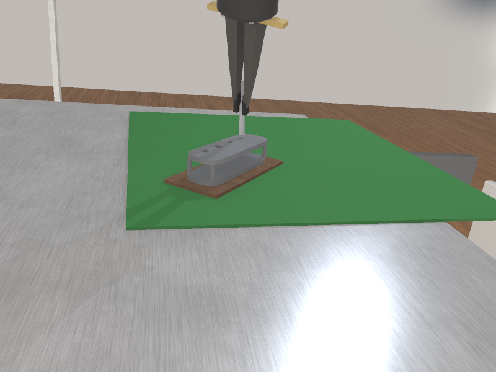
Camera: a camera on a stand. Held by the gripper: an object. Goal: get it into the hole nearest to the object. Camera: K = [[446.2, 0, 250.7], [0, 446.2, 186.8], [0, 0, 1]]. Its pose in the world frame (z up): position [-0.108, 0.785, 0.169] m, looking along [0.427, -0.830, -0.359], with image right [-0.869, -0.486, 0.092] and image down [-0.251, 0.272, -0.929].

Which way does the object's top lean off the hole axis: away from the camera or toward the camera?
away
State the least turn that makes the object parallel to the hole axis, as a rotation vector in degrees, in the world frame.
[-9, -11, 0]
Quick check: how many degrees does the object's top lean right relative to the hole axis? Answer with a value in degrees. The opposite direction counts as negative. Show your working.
Bottom at [241, 134]
50 mm back along its center line: [242, 94]
If it were straight, that would be at [245, 94]
The difference has a component of 3.4 px left
At about 0.81 px/mm, that's 3.4 / 0.81 = 4.2 mm
Its top leans asin(4.2 / 50) = 5° that way, so its bottom points right
Final answer: -5
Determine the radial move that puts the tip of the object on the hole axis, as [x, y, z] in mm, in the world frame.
[-0.1, 1.5, 0.0]
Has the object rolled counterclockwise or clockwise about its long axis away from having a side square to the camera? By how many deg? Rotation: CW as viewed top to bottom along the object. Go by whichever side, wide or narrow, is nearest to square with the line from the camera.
Can't tell exactly from this view: somewhere between 71 deg clockwise and 6 deg counterclockwise. I'd look again from closer, or from another side.
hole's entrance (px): [241, 138]
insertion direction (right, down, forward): [-0.09, 0.93, 0.36]
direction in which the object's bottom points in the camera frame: [-0.01, 0.99, 0.14]
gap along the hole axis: 4.7 mm
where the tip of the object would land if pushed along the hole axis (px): [241, 138]
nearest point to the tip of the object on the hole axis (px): [241, 134]
